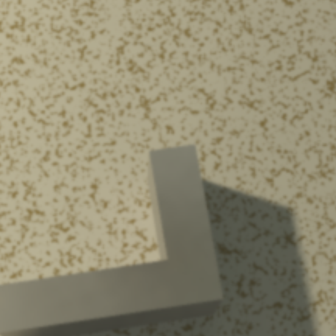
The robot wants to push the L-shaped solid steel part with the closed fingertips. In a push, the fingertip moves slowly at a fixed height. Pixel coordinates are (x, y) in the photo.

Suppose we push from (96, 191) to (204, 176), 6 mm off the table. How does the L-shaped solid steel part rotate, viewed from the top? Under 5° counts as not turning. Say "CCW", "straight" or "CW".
CW
